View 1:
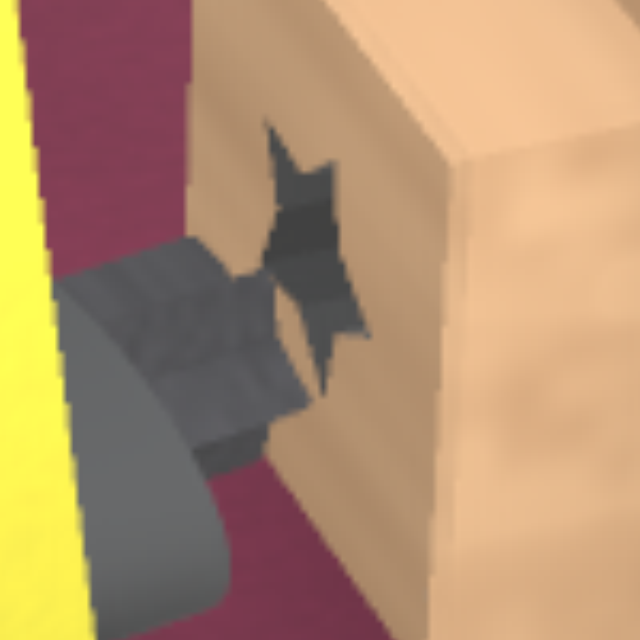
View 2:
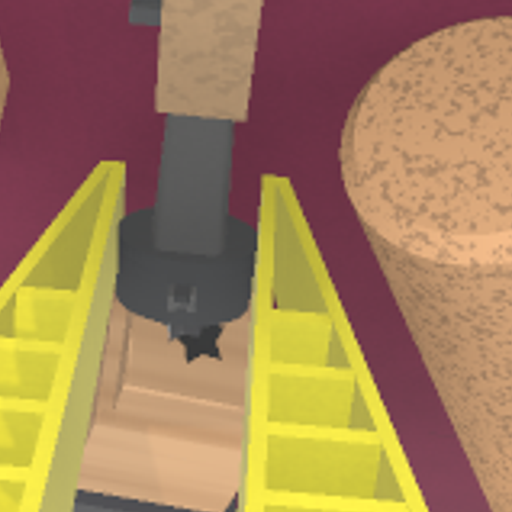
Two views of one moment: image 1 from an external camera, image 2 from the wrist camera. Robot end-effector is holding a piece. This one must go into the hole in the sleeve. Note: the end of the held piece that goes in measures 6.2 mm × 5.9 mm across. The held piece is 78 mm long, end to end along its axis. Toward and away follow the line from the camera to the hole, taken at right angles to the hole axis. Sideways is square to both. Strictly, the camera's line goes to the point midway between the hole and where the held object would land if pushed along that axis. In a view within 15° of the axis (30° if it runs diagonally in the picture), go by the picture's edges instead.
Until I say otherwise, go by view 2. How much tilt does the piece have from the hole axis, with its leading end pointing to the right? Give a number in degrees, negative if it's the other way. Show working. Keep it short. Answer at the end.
Leading end at (179, 322)
50 mm back along its center line: (205, 71)
If it were straight, that would be at (291, 83)
The difference has a component of 82.4 px to the left
At about 9.96 px/mm, that's 82.4 / 9.96 = 8.3 mm
Its tail end leans asin(8.3 / 50) = 10° that way, so its leading end points to the right
Answer: 10
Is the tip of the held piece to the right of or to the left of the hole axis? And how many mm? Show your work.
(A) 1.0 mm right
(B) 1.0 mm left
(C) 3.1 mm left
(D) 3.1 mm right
Leading end at (179, 322), hole at (199, 338)
Gap along the axis ≈ 3.1 mm
Pushed straight in, it lands at (174, 333)
Its miss has a component of 24.2 px to the left
Scale that way ≈ 7.84 px/mm
Offset = 24.2 / 7.84 = 3.1 mm
Answer: C
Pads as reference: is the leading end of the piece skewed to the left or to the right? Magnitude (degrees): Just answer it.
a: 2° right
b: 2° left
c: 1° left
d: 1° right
b
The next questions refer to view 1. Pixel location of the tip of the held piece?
(248, 343)
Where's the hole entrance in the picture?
(310, 255)
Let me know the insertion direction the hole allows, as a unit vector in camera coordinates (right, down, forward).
[0.94, -0.18, 0.30]
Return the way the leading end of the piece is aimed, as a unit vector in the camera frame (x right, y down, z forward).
[0.86, -0.27, 0.43]
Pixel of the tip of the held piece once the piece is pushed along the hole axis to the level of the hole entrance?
(358, 319)
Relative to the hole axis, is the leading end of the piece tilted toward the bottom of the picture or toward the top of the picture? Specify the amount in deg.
6° up
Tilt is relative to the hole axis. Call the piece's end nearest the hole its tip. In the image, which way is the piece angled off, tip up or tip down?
Tip up
